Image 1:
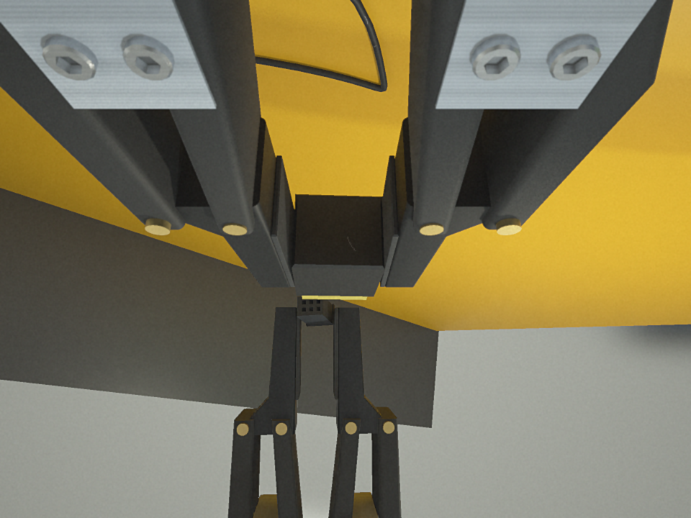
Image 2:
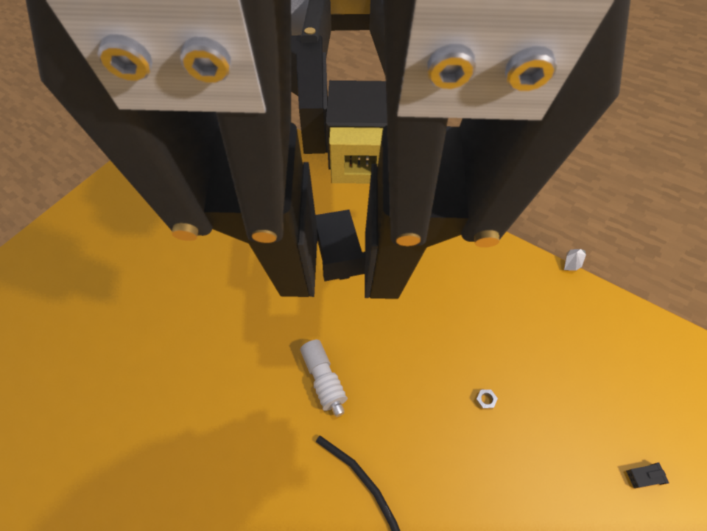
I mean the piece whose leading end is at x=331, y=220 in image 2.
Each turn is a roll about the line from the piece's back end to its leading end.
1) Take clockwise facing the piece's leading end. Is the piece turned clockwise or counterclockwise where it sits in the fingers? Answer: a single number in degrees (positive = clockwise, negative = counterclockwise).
0
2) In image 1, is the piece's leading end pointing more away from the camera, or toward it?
Toward
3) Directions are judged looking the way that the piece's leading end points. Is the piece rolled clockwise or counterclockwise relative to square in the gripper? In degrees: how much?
0 degrees
